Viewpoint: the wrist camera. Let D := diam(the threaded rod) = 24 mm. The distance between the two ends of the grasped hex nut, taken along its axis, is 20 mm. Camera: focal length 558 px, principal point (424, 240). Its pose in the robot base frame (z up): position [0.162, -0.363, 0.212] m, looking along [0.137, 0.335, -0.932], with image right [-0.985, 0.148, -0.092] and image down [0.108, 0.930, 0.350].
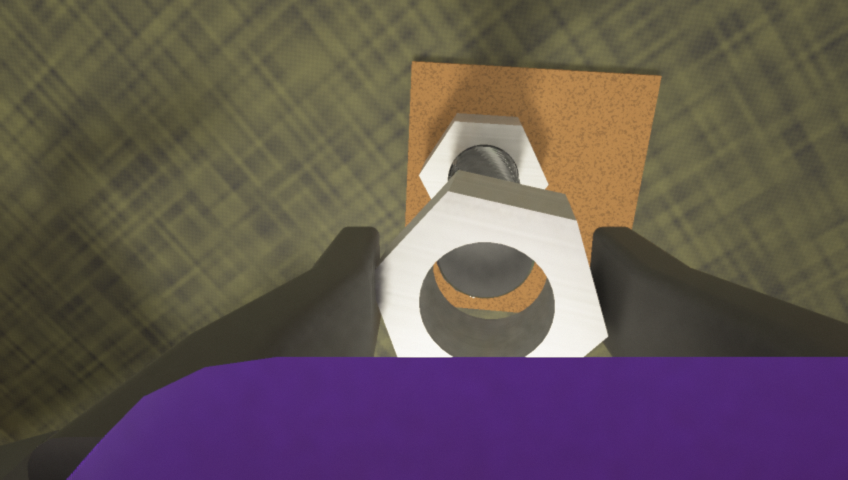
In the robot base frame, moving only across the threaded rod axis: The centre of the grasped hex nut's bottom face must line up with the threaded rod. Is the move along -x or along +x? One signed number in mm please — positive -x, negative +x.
-0.9
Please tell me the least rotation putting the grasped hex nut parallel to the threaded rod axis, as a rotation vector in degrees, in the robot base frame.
[-3, -3, 0]
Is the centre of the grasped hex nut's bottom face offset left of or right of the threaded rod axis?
right
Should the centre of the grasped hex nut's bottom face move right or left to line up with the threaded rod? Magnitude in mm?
0.8 mm left
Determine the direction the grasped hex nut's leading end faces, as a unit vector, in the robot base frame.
[-0.05, 0.06, -1.00]
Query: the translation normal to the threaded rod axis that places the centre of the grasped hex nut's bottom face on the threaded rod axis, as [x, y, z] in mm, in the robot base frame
[0.9, 0.3, 0.0]
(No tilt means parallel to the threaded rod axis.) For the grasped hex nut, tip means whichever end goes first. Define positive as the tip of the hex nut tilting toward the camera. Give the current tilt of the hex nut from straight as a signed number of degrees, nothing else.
-3
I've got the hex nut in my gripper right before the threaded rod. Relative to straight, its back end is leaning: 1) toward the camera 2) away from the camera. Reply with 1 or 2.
1
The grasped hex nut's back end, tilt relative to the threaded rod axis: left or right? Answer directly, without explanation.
left
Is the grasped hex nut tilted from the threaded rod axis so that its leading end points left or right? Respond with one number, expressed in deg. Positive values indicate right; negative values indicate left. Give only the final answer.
3
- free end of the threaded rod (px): (485, 254)
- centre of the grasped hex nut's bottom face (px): (489, 267)
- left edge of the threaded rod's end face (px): (438, 256)
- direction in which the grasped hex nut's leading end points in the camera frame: [0.15, -0.30, 0.94]
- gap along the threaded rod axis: 8.3 mm
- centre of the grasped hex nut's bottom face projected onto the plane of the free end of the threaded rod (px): (489, 253)
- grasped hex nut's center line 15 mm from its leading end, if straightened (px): (491, 298)
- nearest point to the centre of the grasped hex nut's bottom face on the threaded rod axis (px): (485, 268)
